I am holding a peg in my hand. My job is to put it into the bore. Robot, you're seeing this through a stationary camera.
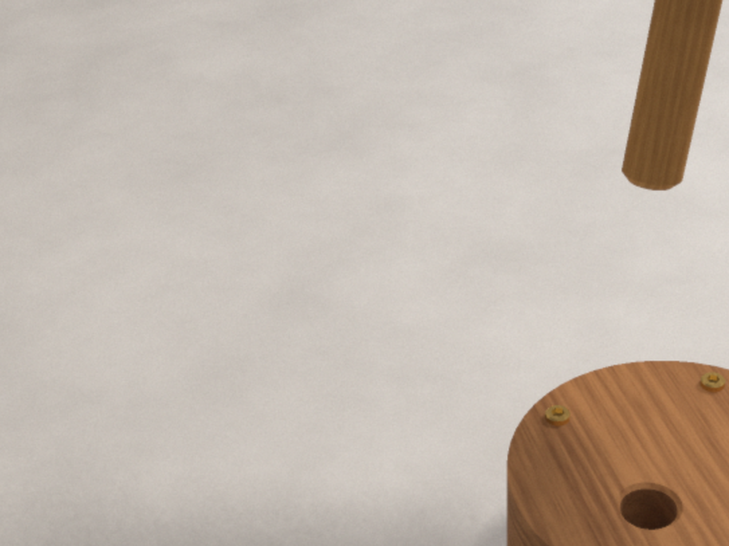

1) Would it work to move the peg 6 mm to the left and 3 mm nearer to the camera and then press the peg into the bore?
No. That move goes the wrong way. Tilt the peg's tail end 6 degrees to the left and 11 degrees nearer to the camera, pivoting on its tip. Shift the peg 6 mm to the right and 3 mm nearer to the camera. Then slide it straight in.
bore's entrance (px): (648, 505)
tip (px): (650, 182)
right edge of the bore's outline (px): (678, 508)
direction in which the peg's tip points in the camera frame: [-0.11, 0.86, 0.50]
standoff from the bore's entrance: 84 mm
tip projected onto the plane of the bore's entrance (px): (623, 494)
